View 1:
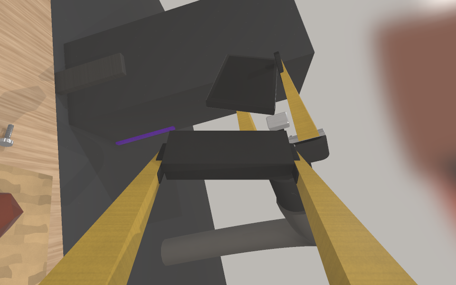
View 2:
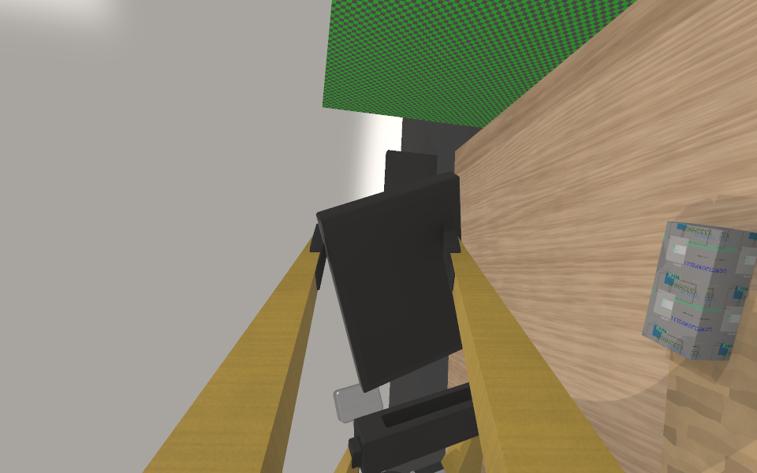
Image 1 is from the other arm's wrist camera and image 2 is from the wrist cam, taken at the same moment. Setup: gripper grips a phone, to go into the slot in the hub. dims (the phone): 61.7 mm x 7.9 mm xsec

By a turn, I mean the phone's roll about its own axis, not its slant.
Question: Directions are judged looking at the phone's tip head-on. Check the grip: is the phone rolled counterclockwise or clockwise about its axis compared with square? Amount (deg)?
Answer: clockwise, 24°

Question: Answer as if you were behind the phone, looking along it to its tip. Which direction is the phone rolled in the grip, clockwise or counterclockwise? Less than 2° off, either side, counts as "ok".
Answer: counterclockwise
